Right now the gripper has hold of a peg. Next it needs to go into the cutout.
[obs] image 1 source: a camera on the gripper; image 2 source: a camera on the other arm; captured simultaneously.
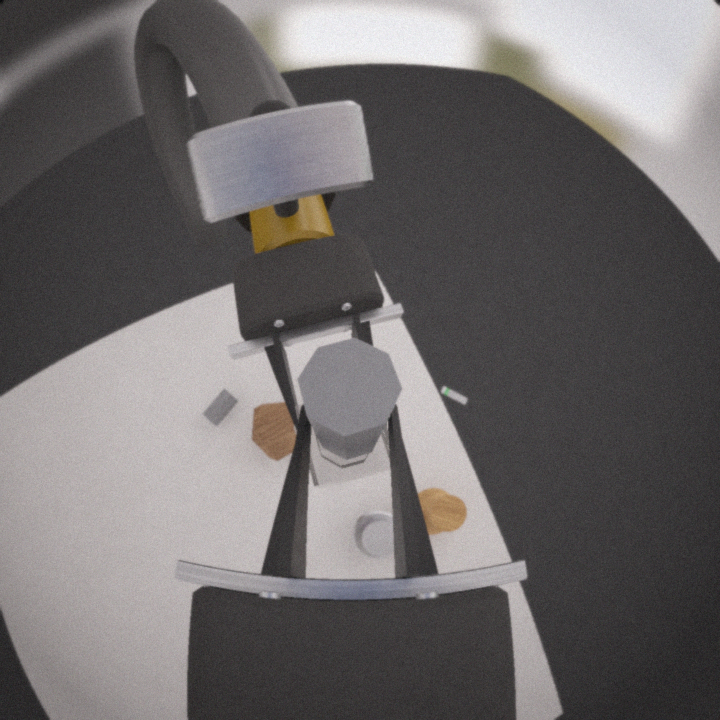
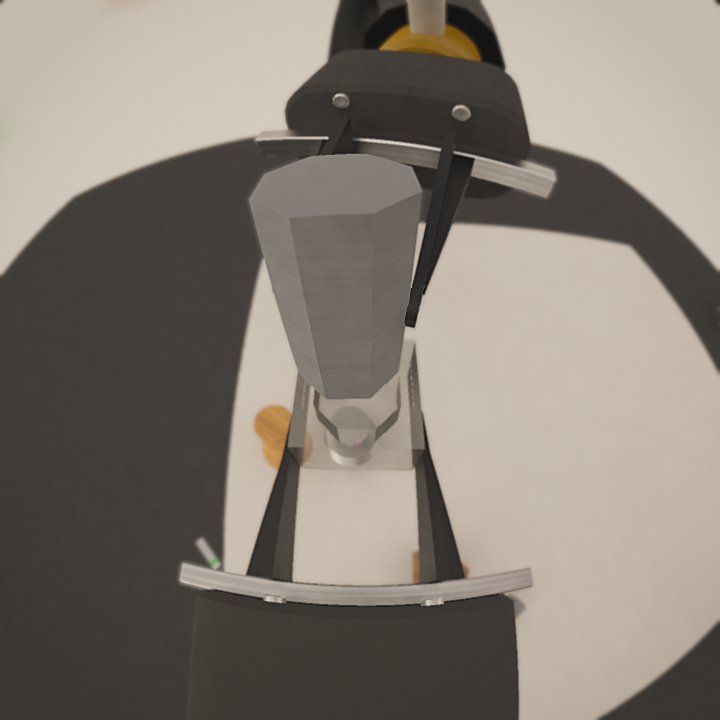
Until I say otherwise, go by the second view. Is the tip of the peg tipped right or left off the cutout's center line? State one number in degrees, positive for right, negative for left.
0
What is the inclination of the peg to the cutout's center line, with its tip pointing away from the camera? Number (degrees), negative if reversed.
-1
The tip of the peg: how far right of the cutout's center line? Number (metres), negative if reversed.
-0.0020
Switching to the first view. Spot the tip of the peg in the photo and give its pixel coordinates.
(349, 426)
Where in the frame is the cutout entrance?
(345, 434)
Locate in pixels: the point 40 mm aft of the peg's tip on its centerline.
(349, 392)
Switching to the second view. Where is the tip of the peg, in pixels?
(348, 355)
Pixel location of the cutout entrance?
(357, 388)
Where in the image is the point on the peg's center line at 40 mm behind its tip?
(337, 213)
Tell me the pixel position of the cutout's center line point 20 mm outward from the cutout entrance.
(356, 348)
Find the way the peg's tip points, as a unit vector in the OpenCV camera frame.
[0.02, 0.56, 0.83]
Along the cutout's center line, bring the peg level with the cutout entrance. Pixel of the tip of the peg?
(350, 386)
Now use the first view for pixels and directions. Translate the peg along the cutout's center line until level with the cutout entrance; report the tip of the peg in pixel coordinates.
(349, 434)
